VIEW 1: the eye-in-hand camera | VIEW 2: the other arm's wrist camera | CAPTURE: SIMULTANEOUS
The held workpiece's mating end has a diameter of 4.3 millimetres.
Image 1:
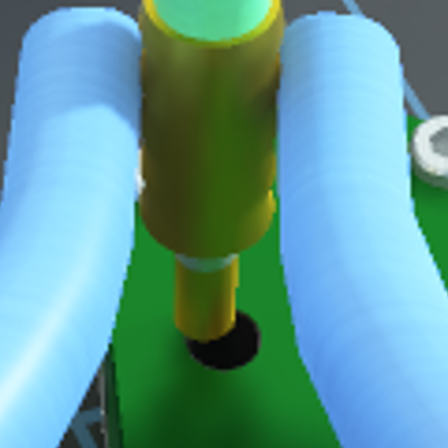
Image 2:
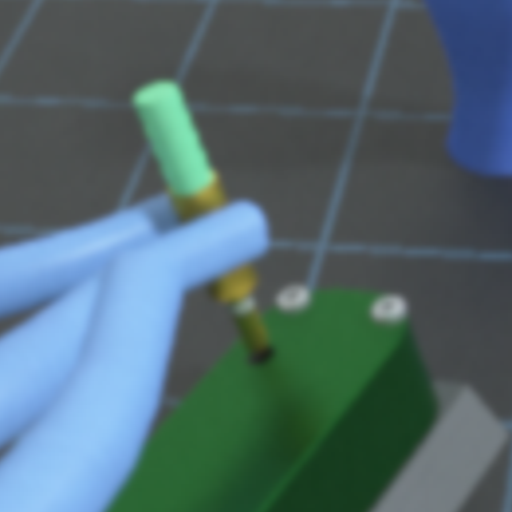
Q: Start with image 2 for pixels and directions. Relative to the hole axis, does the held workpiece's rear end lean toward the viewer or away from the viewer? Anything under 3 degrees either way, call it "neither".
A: neither

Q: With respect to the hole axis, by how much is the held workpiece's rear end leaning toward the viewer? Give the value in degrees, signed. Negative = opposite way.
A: -1

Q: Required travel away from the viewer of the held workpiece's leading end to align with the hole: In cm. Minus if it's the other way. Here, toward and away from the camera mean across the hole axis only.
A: -0.17

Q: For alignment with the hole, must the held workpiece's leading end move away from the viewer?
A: no

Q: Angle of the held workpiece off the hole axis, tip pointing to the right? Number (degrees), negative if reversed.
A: -2

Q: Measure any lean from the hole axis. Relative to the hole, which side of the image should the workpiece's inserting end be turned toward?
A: Right
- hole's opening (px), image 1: (223,338)
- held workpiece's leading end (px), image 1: (203,317)
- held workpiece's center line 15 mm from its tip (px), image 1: (207,179)
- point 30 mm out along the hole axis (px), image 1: (233,61)
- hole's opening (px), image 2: (261,355)
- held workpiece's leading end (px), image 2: (257,345)
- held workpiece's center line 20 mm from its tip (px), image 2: (217,246)
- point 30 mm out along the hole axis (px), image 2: (193,208)
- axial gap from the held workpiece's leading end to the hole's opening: 0.11 cm
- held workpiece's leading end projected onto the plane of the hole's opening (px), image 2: (259,350)
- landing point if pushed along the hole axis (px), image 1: (203,326)

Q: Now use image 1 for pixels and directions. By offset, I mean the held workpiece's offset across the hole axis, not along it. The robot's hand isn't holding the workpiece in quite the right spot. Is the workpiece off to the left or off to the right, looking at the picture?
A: It's off to the left.

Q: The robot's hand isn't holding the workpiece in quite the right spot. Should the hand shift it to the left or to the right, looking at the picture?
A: It should shift it to the right.
